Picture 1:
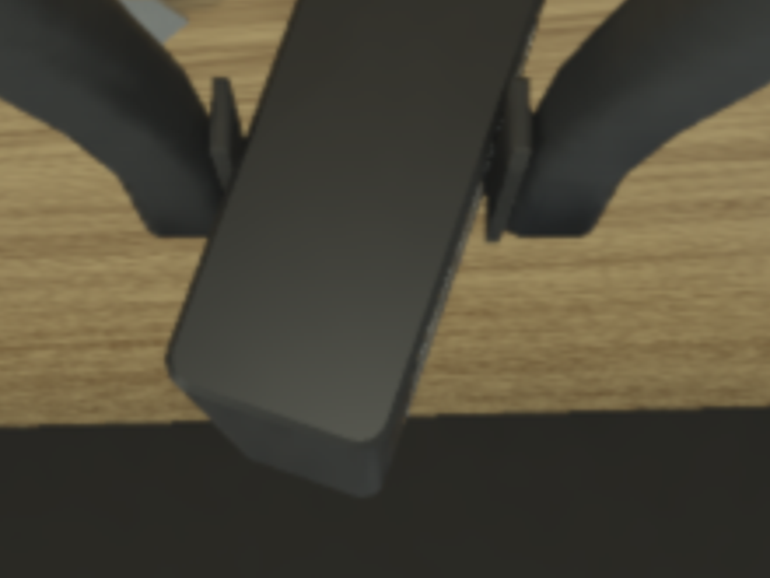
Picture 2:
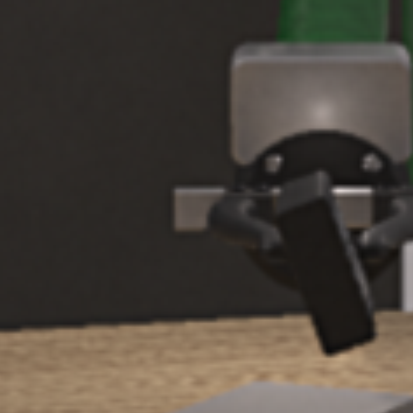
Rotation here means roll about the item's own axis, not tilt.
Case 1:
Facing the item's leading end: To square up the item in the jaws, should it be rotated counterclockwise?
No

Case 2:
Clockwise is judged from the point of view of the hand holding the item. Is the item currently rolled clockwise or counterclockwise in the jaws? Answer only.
Clockwise

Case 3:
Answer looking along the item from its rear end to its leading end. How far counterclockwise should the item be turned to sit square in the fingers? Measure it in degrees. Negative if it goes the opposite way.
+19
